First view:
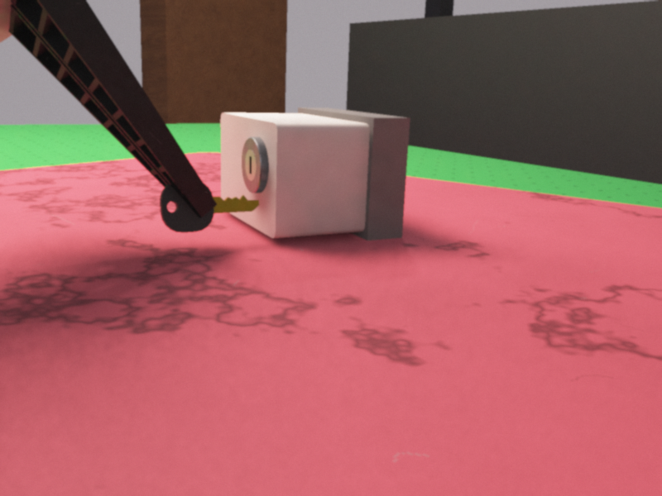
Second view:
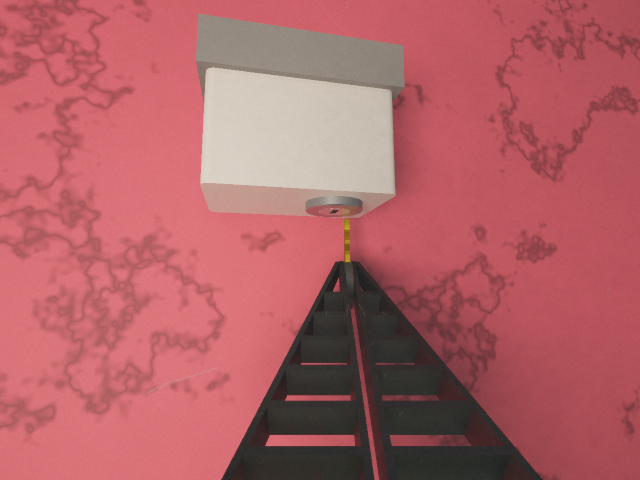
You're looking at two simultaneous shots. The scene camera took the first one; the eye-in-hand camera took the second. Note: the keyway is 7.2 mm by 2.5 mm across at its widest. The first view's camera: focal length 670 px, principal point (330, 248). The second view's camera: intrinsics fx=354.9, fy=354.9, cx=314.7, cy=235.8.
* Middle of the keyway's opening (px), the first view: (250, 165)
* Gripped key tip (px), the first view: (258, 202)
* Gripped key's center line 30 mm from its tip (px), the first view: (184, 206)
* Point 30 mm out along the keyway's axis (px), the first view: (177, 166)
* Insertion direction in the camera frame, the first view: [0.89, -0.08, 0.45]
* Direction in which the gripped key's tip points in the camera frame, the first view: [0.89, -0.08, 0.45]
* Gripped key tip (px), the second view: (346, 219)
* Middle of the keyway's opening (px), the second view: (334, 211)
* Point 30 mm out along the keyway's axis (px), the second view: (334, 287)
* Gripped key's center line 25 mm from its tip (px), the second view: (347, 276)
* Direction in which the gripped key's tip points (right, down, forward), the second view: [0.00, -0.99, 0.15]
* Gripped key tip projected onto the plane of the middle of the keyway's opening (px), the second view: (346, 219)
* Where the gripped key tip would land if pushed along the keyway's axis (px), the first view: (258, 202)
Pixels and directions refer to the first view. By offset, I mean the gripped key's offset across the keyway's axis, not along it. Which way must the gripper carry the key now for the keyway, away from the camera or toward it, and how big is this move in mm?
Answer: Away from the camera, 7.1 mm.
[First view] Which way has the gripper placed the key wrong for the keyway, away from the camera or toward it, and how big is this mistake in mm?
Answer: Toward the camera, 7.1 mm.
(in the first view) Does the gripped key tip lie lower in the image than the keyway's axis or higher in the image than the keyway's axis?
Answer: Lower
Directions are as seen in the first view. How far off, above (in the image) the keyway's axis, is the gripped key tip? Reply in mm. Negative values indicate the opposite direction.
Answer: -15.2
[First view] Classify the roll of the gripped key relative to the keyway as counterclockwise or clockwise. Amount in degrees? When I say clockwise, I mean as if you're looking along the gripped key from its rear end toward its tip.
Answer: Counterclockwise, 12°
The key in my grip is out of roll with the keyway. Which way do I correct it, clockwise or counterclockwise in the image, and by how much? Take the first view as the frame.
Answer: Clockwise, by 12°.
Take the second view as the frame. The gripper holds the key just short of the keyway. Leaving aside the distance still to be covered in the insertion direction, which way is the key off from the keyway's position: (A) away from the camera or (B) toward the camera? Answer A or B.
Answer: A
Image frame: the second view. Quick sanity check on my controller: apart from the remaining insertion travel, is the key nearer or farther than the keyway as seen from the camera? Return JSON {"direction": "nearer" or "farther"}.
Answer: {"direction": "farther"}
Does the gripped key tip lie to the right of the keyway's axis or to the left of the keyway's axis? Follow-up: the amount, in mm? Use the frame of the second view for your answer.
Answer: Right, 5.3 mm
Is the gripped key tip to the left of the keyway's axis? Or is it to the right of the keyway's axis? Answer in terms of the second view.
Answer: Right
